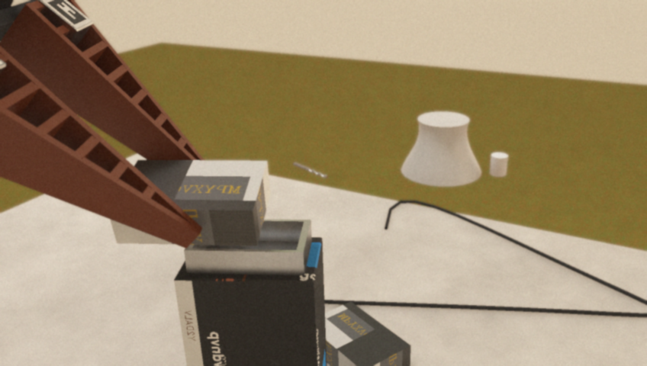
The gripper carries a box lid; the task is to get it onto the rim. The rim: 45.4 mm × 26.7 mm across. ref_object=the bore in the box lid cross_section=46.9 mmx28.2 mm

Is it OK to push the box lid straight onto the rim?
Not yet. Swing the box lid's top 2 degrees to the right and 10 degrees further from the camera, pivoting on its leading end. Move the box lid 19.3 mm to the right. Then push it straight on.
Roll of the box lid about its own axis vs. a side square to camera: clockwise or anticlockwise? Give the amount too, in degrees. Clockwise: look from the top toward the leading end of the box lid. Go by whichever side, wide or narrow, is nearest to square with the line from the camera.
Clockwise, 20 degrees
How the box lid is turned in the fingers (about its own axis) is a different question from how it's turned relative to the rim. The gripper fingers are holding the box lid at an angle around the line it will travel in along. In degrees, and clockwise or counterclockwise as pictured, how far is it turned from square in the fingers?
3 degrees, clockwise
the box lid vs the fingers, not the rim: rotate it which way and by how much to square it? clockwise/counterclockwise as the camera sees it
counterclockwise, 3°
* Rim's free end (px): (250, 234)
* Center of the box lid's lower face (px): (197, 217)
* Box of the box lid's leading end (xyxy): [117, 192, 270, 246]
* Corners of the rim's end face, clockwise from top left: (203, 218), (311, 219), (303, 252), (183, 250)
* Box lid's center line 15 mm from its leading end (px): (191, 185)
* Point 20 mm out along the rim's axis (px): (245, 188)
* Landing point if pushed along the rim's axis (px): (200, 240)
